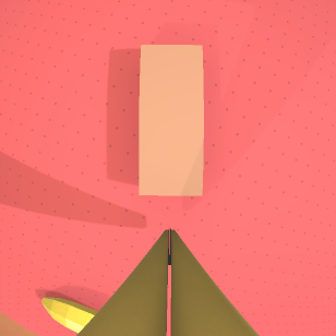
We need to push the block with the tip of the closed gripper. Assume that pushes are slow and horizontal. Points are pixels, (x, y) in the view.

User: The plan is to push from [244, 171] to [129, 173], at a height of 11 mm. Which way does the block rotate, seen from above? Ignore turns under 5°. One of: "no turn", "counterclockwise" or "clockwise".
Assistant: clockwise
